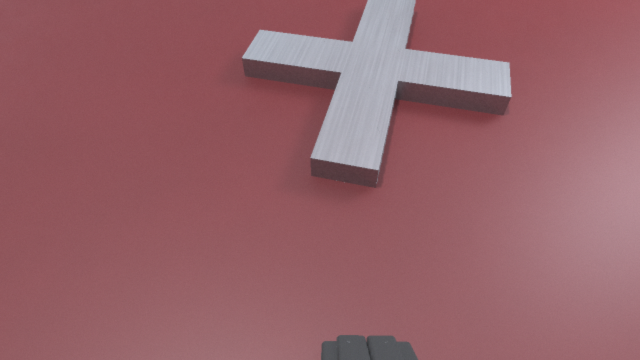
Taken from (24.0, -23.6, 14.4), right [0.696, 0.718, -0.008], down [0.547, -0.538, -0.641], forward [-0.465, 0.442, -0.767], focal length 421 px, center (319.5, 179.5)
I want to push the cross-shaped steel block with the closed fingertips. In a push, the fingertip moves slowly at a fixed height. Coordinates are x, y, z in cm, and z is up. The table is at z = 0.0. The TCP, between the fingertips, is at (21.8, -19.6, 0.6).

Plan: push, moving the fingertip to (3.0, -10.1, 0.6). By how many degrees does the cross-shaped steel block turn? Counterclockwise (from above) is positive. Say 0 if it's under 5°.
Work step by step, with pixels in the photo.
The push goes from (365, 354) to (243, 22).
In the photo, it goes mostly up.
The center of mass is at (373, 69).
The push's line passes left of the center of mass.
Pushing up, left of the center of mass, turns it clockwise.
Answer: -47

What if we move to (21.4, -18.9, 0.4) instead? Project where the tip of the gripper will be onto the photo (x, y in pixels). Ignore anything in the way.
(370, 331)

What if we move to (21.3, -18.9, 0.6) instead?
(369, 327)
